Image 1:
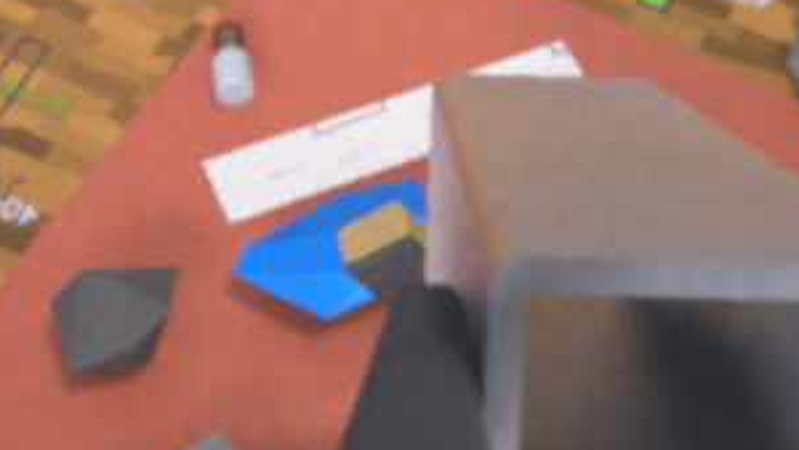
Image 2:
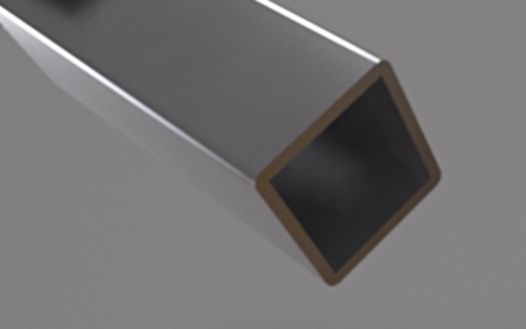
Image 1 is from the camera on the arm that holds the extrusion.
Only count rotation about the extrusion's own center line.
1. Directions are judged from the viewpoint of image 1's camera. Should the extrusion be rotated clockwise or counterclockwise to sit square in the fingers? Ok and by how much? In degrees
0.0°

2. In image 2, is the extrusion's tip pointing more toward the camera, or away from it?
toward

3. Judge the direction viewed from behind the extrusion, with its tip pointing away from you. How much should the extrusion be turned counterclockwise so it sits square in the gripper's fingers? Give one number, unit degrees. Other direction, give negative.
0.0
